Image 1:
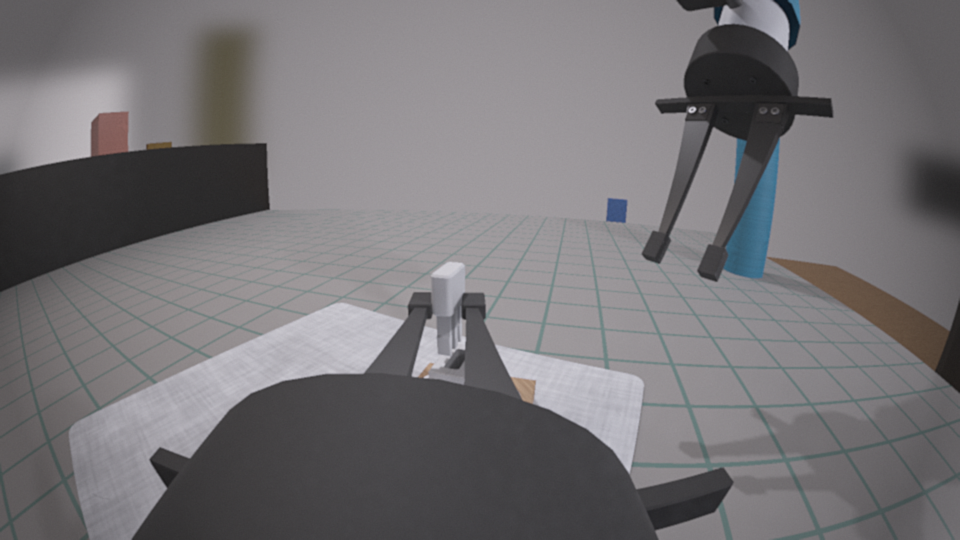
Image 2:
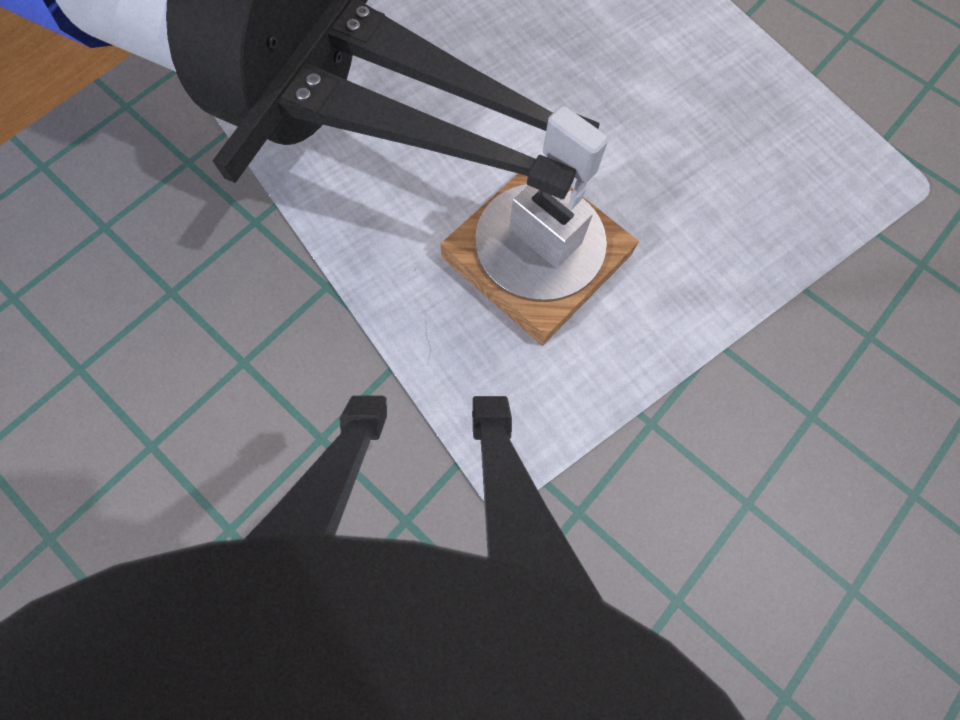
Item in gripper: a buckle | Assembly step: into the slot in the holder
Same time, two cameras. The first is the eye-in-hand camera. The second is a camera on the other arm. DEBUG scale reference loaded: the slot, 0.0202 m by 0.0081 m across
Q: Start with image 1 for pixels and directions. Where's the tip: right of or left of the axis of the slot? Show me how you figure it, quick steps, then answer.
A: Tip at (450, 347), slot at (457, 358)
Gap along the axis ≈ 5.8 mm
Pushed straight in, it lands at (450, 357)
Its miss has a component of 7.2 px left
Scale that way ≈ 1.96 px/mm
Offset = 7.2 / 1.96 = 3.7 mm
Answer: Left

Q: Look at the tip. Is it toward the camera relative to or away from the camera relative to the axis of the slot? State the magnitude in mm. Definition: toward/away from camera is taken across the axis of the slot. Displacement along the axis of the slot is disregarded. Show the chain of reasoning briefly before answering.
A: Image 1: tip at (450, 347), slot at (457, 358)
Image 2: tip at (561, 193), slot at (552, 206)
Let g be the gap along the axis, d the offset away from image 1's camera, and s the offset to the right in image 1
s ≈ -3.7 mm
In image 1 it looks 5.9 mm out along the axis: 0.86 g + 0.52 d + 0.01 s = 5.9
In image 2 it looks 2.2 mm across the axis (right is positive): 0.99 d - 0.14 s = 2.2
Solving: g = 5.9 mm, d = 1.7 mm
Answer: Away, 1.7 mm

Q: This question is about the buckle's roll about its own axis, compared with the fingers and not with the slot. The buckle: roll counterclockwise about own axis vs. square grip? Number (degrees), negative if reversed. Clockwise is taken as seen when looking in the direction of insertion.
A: -16

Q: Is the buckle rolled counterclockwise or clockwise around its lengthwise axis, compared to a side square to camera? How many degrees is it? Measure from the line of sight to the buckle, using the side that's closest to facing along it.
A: Clockwise, 20°
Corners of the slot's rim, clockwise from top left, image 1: (456, 348), (471, 350), (458, 370), (442, 367)
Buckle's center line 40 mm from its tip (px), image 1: (448, 271)
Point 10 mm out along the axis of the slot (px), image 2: (556, 193)
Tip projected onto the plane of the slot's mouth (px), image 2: (559, 201)
